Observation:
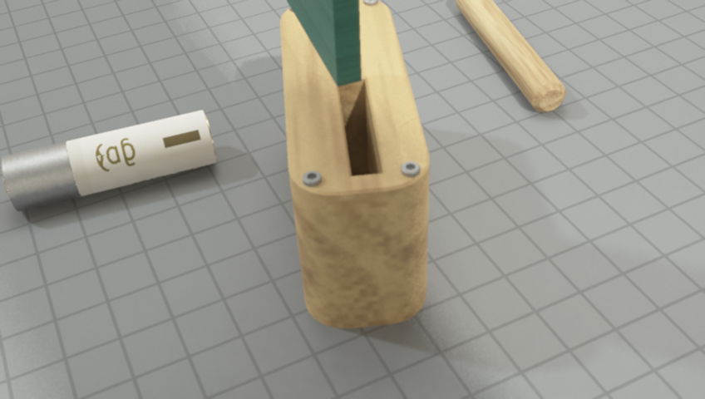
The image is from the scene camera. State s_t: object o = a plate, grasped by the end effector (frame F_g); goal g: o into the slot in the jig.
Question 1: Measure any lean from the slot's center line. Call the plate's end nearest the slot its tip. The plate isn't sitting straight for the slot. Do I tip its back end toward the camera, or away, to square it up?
Away
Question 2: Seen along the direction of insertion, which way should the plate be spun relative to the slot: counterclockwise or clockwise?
It should be spun clockwise.
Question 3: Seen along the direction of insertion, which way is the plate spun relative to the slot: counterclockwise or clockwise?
It's spun counterclockwise.
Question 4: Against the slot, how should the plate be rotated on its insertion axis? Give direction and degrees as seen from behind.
Clockwise 15°
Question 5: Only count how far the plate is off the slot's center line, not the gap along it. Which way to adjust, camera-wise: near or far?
Near.
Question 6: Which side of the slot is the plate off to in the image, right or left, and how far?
Left, 7.9 mm
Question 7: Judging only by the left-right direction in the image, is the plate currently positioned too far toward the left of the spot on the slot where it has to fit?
Yes
